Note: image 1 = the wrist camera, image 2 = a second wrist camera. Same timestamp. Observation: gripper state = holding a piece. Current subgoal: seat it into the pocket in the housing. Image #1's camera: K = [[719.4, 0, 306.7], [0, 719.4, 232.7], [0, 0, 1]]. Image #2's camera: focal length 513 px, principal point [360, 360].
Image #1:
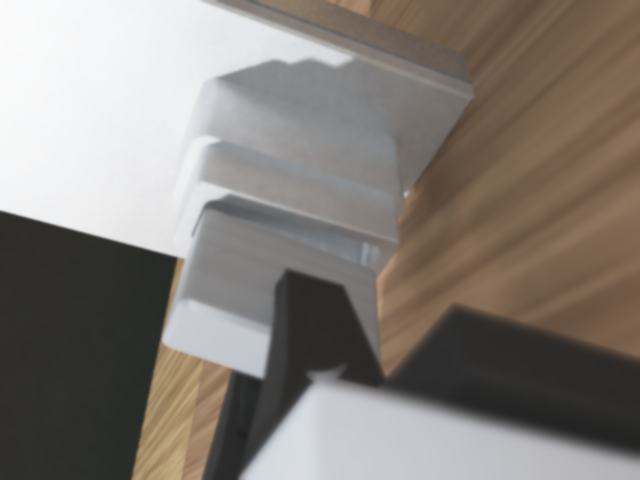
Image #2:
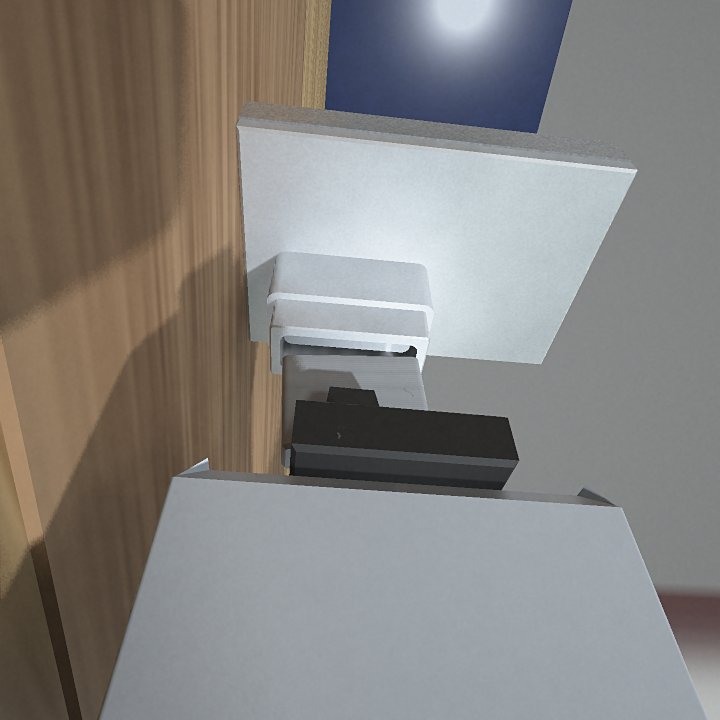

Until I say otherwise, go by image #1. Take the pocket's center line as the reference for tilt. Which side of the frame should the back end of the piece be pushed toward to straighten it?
Right
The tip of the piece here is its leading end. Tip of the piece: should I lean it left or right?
Left.
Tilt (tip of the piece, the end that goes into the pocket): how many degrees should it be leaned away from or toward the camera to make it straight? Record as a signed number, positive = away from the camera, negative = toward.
-8°
